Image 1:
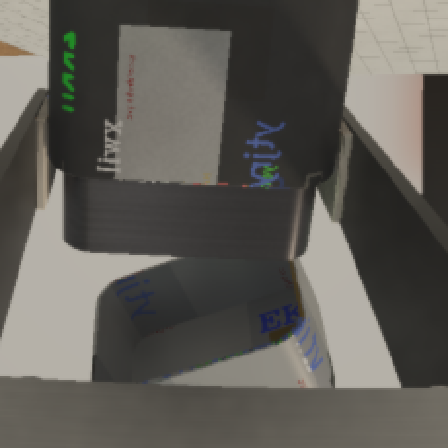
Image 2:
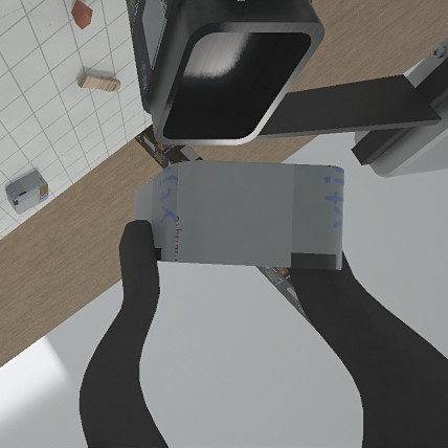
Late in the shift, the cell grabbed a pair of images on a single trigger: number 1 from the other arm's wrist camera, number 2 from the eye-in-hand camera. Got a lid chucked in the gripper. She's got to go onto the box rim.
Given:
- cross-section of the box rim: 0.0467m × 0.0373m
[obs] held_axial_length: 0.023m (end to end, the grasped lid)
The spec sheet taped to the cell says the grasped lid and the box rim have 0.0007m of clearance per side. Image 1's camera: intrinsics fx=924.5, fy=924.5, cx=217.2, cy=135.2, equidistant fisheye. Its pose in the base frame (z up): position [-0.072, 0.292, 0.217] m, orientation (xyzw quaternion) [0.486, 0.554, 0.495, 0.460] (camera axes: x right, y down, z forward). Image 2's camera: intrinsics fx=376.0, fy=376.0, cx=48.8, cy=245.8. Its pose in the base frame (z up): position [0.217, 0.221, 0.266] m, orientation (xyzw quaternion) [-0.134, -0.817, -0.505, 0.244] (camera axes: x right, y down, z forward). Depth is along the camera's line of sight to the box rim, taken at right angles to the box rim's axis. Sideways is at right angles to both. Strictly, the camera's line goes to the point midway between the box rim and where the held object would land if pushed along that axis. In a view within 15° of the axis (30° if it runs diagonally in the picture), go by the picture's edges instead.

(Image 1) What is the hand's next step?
Tilt the lid's tail end 26° left and 5° towards the camera, pivoting on its leading end. Shift the lid 3.3 mm left and 8.0 mm towards the camera. Then slide it straight on.
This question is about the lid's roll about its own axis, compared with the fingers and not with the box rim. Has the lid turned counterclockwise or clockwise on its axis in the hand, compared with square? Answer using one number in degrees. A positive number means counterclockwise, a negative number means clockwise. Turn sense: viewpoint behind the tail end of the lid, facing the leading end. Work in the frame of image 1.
1
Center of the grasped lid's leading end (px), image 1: (192, 306)
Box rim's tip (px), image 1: (184, 204)
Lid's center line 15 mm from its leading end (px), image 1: (216, 350)
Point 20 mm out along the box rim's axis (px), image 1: (179, 283)
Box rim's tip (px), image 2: (227, 94)
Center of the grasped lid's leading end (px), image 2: (219, 183)
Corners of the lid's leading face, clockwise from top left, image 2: (130, 194), (176, 158), (361, 166), (245, 199)
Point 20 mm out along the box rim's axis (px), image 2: (241, 142)
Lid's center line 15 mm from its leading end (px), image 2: (217, 235)
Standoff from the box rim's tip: 32.2 mm
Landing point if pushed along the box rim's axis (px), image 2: (198, 103)
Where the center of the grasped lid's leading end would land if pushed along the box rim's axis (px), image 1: (202, 185)
